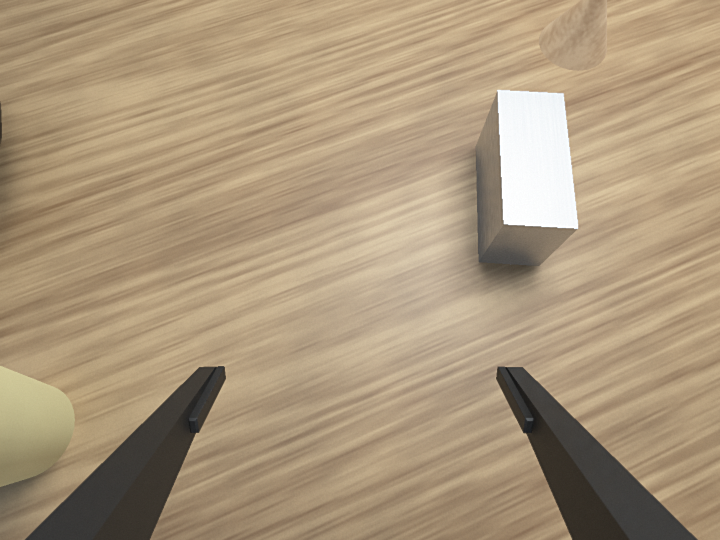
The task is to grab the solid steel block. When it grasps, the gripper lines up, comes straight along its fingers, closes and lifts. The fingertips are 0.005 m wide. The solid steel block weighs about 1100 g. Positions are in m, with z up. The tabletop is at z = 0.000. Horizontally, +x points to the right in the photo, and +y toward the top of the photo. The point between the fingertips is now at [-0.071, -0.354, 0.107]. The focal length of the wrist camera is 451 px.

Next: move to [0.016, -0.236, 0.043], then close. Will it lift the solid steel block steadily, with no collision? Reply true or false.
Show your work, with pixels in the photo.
Open fingertips: [450, 158] and [604, 158]
Their height above the table: 0.043 m
Way in: clear.
The fingers overlap it by 0.011 m from their tips.
Width at the pads: 0.035 m
Once gripped, the pads press on it about 5° from head-on.
Weight: about 1100 g
Center of mass: [519, 181]
The pads can hold that.
Answer: true
